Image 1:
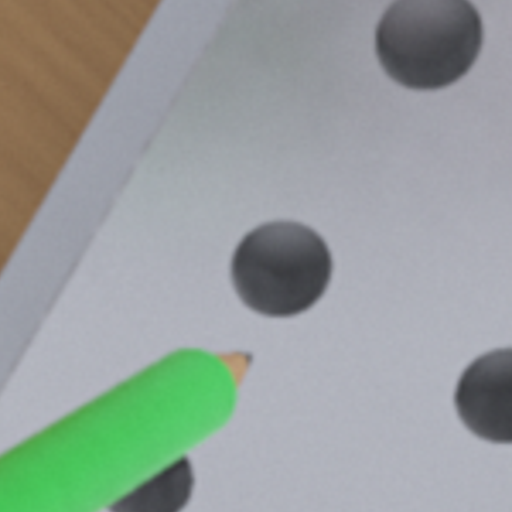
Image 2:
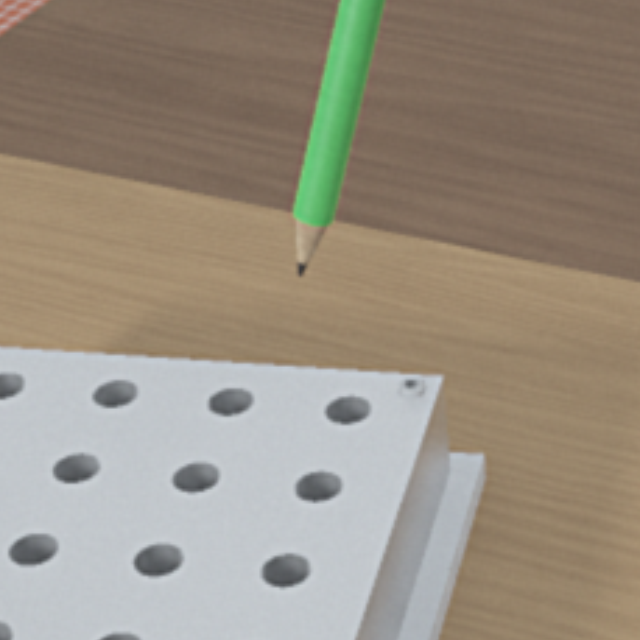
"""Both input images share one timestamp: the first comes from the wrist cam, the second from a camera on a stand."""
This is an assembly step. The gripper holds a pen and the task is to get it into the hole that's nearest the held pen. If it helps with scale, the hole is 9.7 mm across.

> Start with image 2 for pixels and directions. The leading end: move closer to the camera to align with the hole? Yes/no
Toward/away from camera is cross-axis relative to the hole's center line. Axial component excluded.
No
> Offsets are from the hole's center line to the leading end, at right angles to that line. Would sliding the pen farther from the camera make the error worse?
No
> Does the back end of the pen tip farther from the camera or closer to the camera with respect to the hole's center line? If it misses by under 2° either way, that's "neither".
Farther
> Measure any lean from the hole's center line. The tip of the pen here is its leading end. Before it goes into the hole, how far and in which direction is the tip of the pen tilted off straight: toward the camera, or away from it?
5° toward the camera
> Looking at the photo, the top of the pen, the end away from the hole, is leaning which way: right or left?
right
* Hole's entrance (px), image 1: [280, 269]
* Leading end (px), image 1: [248, 356]
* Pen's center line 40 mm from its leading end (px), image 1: [39, 490]
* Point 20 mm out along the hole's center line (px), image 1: [273, 314]
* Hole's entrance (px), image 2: [318, 486]
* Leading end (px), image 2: [299, 275]
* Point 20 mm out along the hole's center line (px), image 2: [307, 405]
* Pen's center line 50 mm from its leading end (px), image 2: [358, 18]
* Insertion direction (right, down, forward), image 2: [0.05, 0.78, 0.62]
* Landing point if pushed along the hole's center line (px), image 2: [328, 496]
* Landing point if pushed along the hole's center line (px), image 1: [272, 231]
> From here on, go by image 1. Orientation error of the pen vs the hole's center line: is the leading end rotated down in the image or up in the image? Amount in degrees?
Up, 2°
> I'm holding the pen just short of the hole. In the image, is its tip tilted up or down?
Up
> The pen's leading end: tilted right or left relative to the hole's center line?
Right
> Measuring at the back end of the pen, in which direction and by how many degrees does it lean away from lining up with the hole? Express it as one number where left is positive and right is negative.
+18°
